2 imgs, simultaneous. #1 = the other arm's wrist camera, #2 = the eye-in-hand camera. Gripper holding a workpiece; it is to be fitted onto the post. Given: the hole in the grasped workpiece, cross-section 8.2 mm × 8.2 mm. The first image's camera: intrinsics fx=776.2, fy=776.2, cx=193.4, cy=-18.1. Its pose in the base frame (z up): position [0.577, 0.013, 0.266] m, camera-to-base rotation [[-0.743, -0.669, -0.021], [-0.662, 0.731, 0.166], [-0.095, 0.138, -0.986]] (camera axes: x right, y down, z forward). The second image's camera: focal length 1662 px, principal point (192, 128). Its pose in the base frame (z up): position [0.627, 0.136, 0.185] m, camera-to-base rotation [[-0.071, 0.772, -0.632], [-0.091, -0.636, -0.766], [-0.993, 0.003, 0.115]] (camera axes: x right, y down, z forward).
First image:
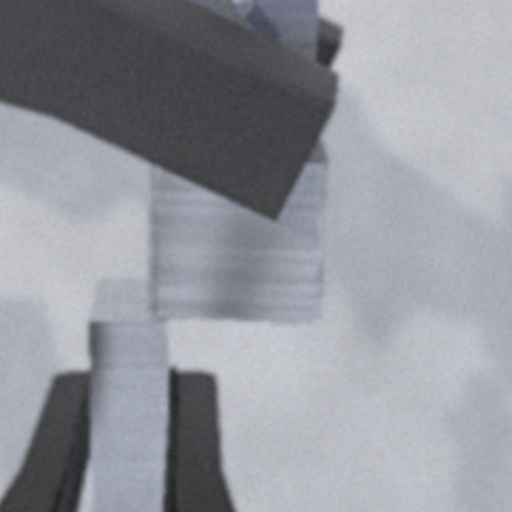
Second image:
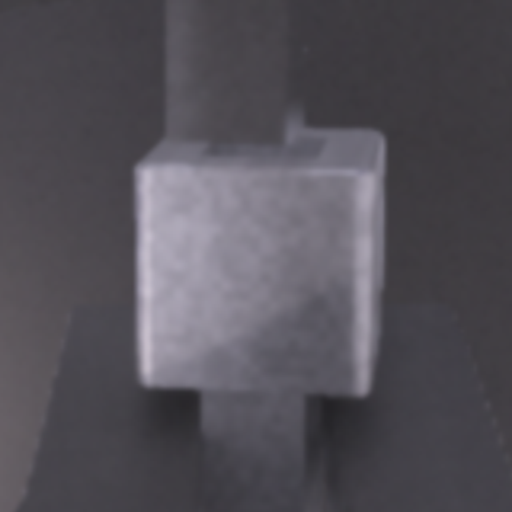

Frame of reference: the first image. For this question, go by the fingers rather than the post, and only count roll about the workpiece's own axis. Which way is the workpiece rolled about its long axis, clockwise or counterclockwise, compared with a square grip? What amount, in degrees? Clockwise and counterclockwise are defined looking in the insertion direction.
Counterclockwise, 10°
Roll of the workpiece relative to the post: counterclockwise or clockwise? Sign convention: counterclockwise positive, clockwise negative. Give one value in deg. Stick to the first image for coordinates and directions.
-2
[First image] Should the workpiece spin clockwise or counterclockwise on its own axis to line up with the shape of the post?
Counterclockwise
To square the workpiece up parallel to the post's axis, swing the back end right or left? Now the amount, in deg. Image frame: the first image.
Left, 1°
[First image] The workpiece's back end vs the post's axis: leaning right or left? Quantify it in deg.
Right, 1°
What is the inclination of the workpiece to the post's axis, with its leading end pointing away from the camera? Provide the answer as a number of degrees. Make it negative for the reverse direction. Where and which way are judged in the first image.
0
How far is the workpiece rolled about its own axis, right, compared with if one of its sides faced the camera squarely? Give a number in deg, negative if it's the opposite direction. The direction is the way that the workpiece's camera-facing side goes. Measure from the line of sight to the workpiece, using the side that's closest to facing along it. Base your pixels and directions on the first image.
1
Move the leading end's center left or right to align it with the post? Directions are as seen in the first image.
Left
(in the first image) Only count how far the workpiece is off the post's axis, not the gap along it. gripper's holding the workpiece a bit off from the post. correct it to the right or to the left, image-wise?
to the left
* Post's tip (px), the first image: (130, 299)
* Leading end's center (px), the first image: (233, 275)
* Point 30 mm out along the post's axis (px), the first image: (126, 6)
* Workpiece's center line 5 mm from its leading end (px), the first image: (234, 229)
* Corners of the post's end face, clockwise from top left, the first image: (97, 279), (169, 279), (167, 322), (88, 322)
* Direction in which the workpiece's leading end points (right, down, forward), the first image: [-0.02, 0.99, 0.16]
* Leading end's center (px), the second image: (265, 146)
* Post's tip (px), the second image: (237, 134)
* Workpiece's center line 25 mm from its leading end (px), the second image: (265, 482)
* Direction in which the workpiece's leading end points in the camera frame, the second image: [-0.01, -0.99, -0.17]
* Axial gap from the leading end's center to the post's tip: 2.5 mm
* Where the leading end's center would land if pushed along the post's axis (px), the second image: (265, 111)
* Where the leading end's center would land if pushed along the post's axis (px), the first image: (233, 298)
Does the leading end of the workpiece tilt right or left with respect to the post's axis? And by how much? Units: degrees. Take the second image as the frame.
Left, 1°
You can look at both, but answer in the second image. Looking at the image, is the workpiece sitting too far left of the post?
No
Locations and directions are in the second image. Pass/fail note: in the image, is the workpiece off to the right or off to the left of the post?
Off to the right
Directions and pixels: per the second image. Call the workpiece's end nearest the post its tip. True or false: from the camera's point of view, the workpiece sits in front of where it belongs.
False
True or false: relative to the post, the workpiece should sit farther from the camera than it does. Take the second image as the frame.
False
